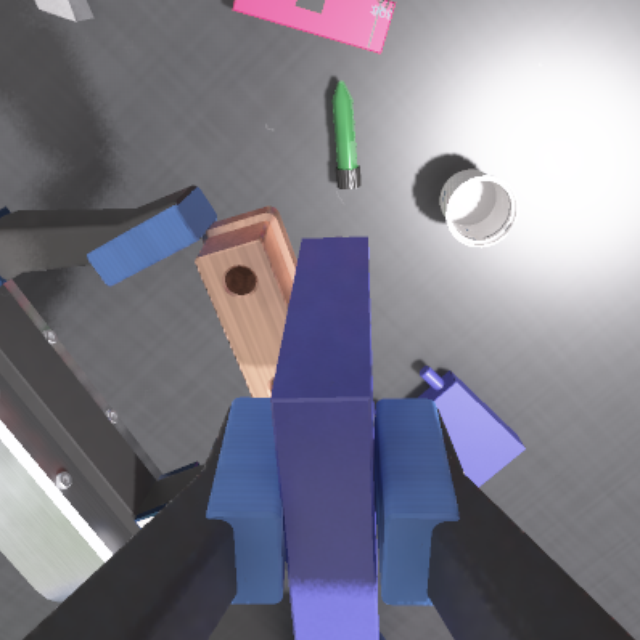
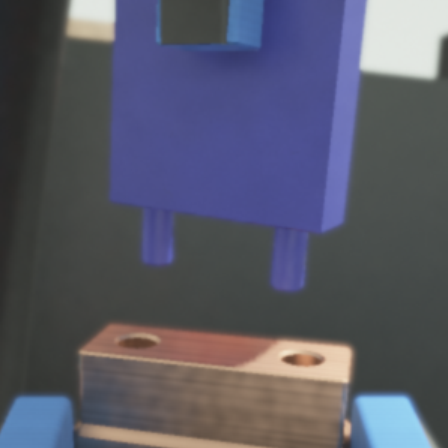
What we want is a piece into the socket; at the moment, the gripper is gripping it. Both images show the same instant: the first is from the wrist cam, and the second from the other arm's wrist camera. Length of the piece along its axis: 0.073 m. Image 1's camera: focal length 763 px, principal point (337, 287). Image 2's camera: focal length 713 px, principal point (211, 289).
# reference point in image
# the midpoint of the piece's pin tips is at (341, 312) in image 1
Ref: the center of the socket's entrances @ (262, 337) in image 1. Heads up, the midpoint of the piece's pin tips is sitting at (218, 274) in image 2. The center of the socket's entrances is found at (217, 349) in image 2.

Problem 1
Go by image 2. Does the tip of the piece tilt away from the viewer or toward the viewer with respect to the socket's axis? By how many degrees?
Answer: 0 deg
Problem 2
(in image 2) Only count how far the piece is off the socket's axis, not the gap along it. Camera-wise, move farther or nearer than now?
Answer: Nearer
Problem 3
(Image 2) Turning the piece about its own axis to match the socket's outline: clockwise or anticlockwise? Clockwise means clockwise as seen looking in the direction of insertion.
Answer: anticlockwise
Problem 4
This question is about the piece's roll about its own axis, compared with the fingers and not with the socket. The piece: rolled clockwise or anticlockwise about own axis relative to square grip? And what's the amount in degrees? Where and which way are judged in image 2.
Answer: anticlockwise, 3 deg
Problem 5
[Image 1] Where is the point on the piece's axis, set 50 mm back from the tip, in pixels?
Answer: (334, 442)
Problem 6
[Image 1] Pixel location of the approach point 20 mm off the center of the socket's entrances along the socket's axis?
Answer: (251, 377)
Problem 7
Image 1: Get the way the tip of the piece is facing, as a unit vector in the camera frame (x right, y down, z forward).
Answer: [0.03, -0.43, 0.90]
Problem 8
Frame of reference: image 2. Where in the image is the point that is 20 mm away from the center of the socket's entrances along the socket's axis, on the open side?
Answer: (221, 246)
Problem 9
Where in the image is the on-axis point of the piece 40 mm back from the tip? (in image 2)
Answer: (231, 85)
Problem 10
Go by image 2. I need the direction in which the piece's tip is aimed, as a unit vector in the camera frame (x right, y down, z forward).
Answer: [-0.06, 0.96, 0.27]
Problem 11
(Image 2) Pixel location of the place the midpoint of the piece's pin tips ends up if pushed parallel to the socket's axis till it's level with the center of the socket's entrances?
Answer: (217, 312)
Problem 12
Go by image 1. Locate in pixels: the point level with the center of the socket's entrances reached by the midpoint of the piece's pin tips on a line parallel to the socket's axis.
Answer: (343, 296)
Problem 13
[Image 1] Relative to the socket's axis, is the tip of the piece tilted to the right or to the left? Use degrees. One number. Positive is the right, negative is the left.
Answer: -1
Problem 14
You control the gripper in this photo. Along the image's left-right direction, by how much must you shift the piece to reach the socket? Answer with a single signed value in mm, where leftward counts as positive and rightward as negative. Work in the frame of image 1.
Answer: +18 mm
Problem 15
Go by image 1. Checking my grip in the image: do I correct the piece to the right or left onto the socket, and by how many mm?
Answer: Left, 18 mm
